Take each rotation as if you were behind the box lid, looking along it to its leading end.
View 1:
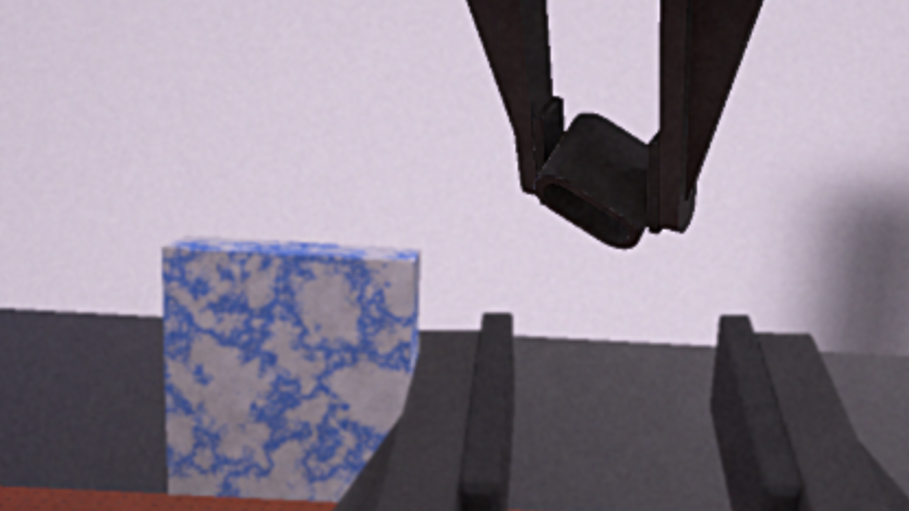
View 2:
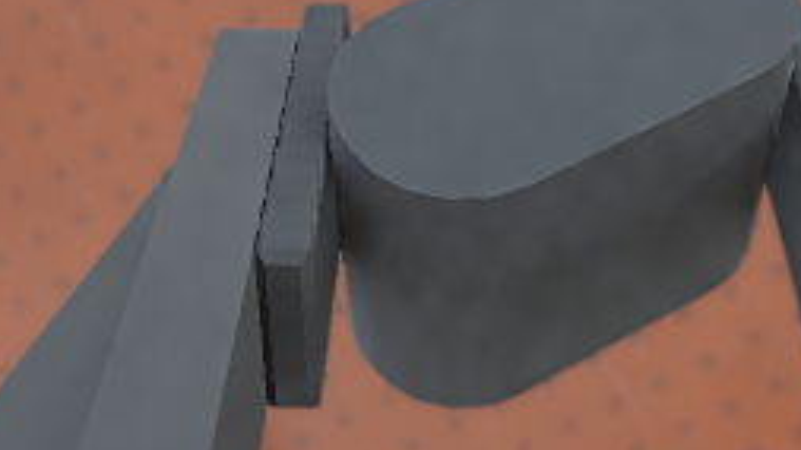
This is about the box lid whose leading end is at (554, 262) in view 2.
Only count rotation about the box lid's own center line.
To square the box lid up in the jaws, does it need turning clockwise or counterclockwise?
Clockwise
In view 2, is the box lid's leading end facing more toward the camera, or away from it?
Away
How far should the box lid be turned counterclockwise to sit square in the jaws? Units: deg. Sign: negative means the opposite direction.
-31
